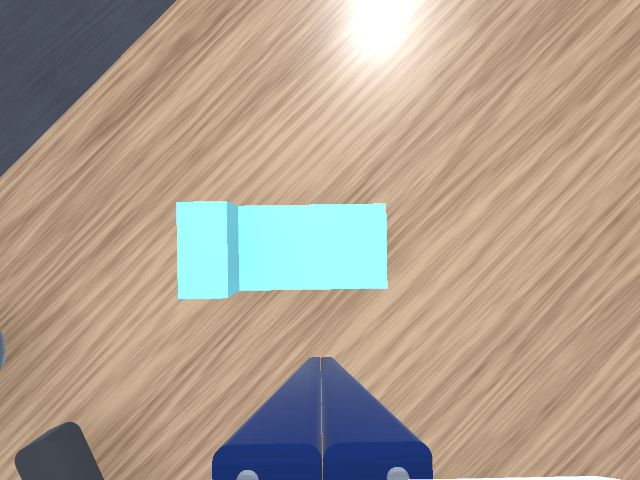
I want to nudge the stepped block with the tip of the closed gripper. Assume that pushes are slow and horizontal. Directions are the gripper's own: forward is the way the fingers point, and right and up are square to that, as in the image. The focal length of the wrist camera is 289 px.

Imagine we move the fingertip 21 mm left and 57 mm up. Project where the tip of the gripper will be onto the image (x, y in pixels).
(280, 258)

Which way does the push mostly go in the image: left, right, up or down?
up

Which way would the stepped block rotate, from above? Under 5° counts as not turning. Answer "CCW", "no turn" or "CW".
no turn
